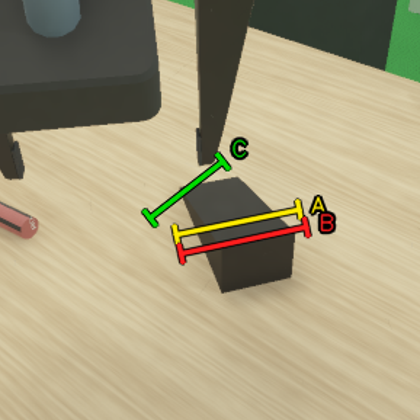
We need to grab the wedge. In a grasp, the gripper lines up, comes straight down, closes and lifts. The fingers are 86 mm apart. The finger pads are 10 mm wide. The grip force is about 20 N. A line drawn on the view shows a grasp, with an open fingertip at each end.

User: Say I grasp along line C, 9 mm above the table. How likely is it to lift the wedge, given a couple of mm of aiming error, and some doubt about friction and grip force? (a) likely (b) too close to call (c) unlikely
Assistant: c
